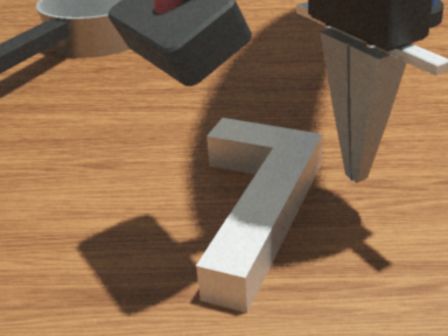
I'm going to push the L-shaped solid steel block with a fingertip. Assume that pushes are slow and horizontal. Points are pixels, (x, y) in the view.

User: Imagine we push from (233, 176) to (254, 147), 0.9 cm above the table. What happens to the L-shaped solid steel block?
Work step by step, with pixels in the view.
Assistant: In the view, it goes mostly up.
The center of mass is at (263, 189).
The push's line passes left of the center of mass.
Pushing up, left of the center of mass, turns it clockwise.
Answer: It slides, and turns clockwise by about 10° (seen from above).
